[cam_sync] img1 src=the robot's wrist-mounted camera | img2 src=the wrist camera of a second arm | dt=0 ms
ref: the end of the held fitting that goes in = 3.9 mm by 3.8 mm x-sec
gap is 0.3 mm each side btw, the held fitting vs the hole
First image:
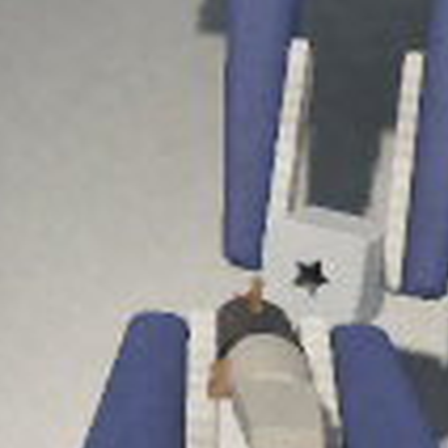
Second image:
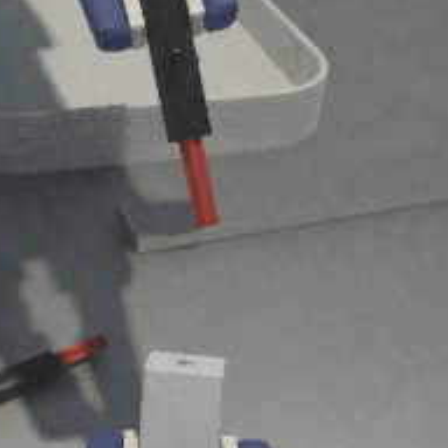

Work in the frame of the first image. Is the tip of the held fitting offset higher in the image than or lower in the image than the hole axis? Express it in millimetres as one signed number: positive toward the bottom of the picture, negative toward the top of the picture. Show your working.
Tip at (247, 305), hole at (310, 278)
Gap along the axis ≈ 22.4 mm
Pushed straight in, it lands at (288, 283)
Its miss has a component of 5.8 px toward the bottom of the picture
Scale that way ≈ 8.32 px/mm
Offset = 5.8 / 8.32 = 0.7 mm
So: 0.7
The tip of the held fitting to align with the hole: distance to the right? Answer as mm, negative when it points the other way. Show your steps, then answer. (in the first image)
Tip at (247, 305), hole at (310, 278)
Gap along the axis ≈ 22.4 mm
Pushed straight in, it lands at (288, 283)
Its miss has a component of 21.6 px to the left
Scale that way ≈ 7.94 px/mm
Offset = 21.6 / 7.94 = 2.7 mm
So: 2.7
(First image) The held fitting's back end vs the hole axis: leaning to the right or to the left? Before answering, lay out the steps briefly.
Tip at (247, 305)
50 mm back along its center line: (264, 365)
If it were straight, that would be at (105, 379)
The difference has a component of 153.9 px to the right
At about 11.84 px/mm, that's 153.9 / 11.84 = 13.0 mm
Its back end leans asin(13.0 / 50) = 15° that way, so its tip points to the left
So: Right
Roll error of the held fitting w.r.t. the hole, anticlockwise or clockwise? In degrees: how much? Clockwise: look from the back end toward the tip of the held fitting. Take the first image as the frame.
Hard to tell from this view: somewhere between 13° clockwise and 17° anticlockwise. A closer look or another angle would help.
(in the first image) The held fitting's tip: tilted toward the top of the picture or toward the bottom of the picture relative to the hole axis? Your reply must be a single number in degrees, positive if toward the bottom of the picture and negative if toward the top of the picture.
2
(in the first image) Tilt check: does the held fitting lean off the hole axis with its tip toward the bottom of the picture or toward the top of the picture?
Down
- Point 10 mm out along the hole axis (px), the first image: (293, 287)
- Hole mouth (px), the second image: (185, 362)
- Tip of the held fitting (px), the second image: (208, 226)
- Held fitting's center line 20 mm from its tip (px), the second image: (184, 107)
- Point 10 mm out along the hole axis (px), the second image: (188, 301)
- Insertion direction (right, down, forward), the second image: [-0.06, 1.00, -0.01]
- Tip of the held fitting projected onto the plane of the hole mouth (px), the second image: (201, 361)
